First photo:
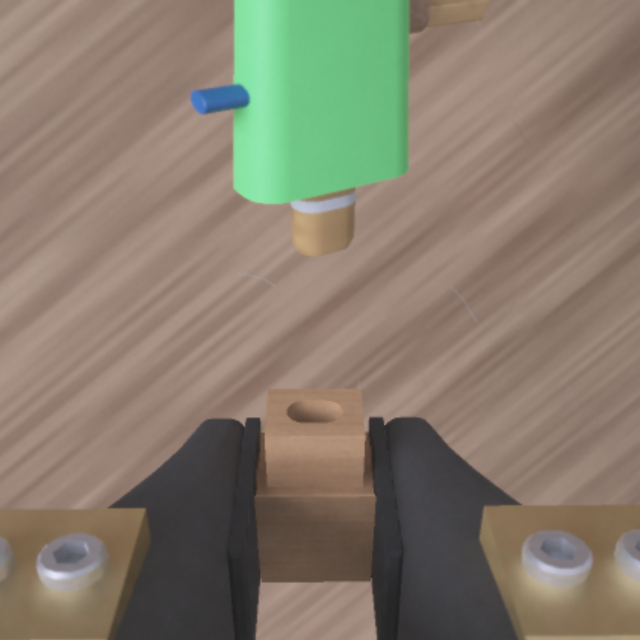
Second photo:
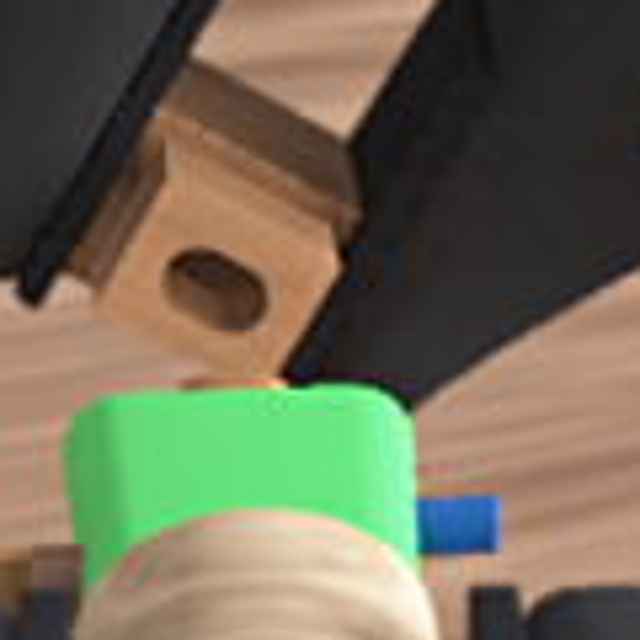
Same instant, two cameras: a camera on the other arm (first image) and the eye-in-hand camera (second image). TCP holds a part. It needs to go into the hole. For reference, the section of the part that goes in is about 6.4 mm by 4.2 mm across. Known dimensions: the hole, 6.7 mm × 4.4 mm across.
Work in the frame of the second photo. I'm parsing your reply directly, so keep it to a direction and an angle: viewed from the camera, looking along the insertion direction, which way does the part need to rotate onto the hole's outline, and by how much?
clockwise 30°
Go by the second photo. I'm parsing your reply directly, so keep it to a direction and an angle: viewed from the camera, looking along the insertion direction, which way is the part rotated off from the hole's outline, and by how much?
counterclockwise 30°
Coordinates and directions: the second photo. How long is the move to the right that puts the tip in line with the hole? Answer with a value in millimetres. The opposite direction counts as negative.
0
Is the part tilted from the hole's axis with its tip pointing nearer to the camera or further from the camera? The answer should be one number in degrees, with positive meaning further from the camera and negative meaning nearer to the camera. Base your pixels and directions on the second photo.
0
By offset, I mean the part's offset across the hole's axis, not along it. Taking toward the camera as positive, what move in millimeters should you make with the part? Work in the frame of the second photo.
-2 mm
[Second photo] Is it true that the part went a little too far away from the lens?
No
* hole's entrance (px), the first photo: [314, 411]
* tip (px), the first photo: [323, 245]
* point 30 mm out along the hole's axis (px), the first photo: [313, 157]
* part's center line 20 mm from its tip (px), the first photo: [323, 19]
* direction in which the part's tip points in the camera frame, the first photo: [0.00, 0.78, 0.63]
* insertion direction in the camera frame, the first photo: [0.00, 0.78, 0.63]
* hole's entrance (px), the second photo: [215, 291]
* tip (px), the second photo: [231, 405]
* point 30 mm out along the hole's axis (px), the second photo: [235, 509]
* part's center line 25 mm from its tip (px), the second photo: [253, 633]
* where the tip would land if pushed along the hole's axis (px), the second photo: [217, 256]
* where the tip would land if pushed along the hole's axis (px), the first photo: [322, 421]
